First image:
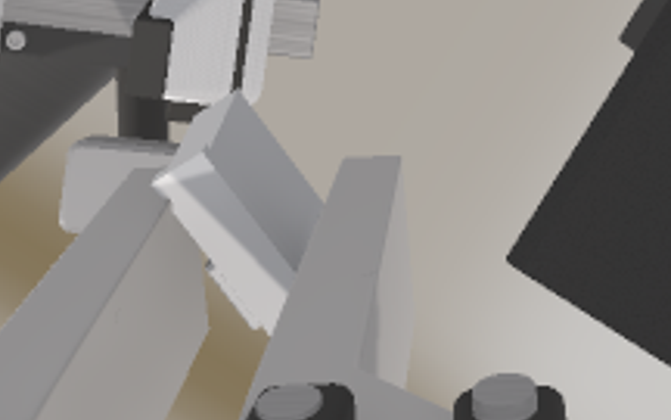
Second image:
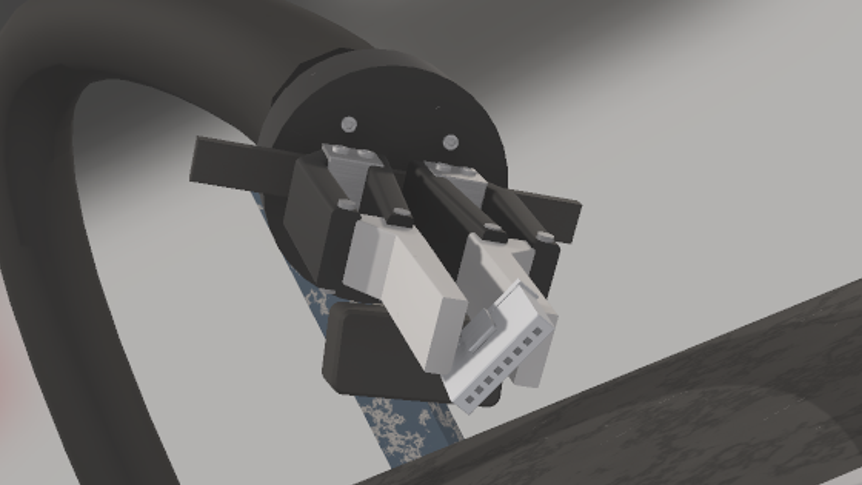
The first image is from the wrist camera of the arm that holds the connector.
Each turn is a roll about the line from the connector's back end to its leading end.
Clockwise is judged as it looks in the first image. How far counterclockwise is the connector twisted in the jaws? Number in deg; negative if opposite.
29
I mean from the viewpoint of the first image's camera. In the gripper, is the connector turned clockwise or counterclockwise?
Counterclockwise
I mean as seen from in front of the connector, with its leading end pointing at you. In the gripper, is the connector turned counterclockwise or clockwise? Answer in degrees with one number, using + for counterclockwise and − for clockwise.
-29
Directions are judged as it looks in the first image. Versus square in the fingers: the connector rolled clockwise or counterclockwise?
Counterclockwise
